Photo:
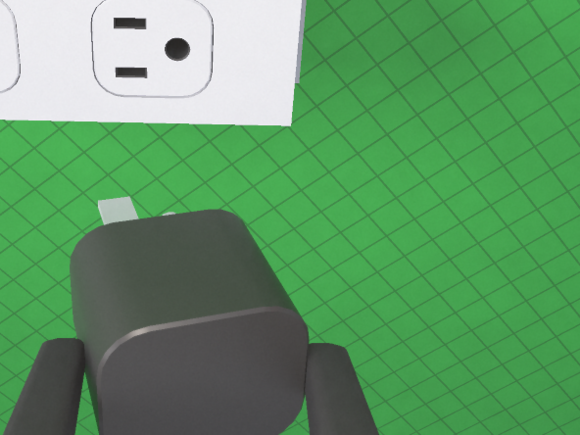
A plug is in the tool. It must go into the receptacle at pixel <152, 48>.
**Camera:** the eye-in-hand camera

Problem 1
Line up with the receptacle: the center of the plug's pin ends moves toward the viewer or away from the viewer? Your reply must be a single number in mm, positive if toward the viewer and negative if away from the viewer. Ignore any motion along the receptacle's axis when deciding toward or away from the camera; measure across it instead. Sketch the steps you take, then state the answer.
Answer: Leading end at x=140, y=224, receptacle at x=152, y=48
Gap along the axis ≈ 44.9 mm
Pushed straight in, it lands at x=152, y=115
Its miss has a component of 65.5 px away from the viewer
Scale that way ≈ 3.69 px/mm
Offset = 65.5 / 3.69 = 17.8 mm
So: 17.8
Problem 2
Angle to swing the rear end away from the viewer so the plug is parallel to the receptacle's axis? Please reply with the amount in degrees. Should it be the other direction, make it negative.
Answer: 7
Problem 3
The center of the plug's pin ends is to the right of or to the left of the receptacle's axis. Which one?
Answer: Right
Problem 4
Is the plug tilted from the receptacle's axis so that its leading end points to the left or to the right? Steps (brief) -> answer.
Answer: Leading end at x=140, y=224
30 mm back along its center line: x=176, y=315
If it were straight, that would be at x=127, y=331
The difference has a component of 46.4 px to the right
At about 5.87 px/mm, that's 46.4 / 5.87 = 7.9 mm
Its rear end leans asin(7.9 / 30) = 15° that way, so its leading end points to the left
So: Left
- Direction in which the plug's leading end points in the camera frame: [-0.27, -0.42, 0.86]
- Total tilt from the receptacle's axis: 17°
